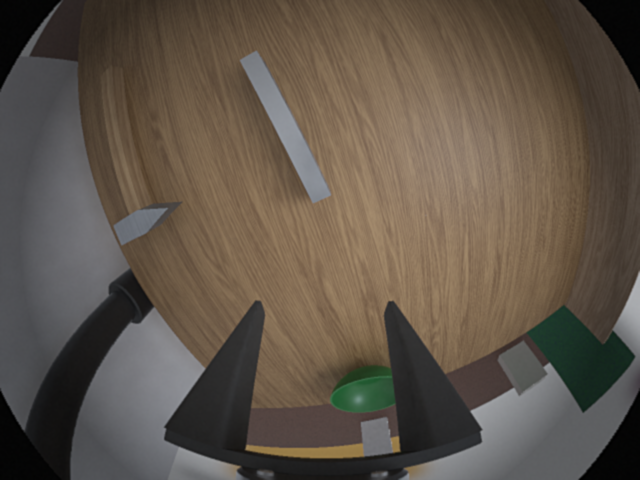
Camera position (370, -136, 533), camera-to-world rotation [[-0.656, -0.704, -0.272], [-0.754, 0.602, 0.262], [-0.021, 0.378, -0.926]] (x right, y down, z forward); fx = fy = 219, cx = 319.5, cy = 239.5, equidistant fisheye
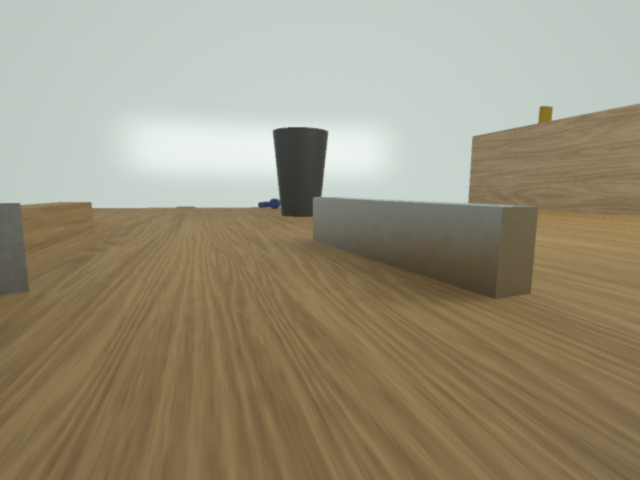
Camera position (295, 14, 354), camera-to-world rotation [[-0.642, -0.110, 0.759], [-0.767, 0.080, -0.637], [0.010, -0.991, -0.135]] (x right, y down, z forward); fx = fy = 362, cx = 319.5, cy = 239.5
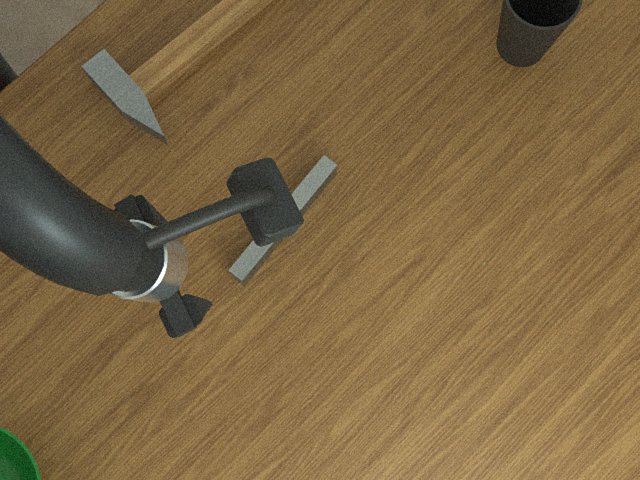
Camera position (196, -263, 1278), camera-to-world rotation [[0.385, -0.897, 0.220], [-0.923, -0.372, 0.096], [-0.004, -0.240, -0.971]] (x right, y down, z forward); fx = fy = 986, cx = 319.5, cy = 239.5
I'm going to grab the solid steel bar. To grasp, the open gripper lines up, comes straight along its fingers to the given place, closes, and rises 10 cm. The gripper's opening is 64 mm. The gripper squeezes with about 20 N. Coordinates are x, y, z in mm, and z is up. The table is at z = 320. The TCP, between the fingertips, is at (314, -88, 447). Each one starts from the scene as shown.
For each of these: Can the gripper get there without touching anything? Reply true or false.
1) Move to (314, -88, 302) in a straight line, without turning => false
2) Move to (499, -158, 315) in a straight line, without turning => false
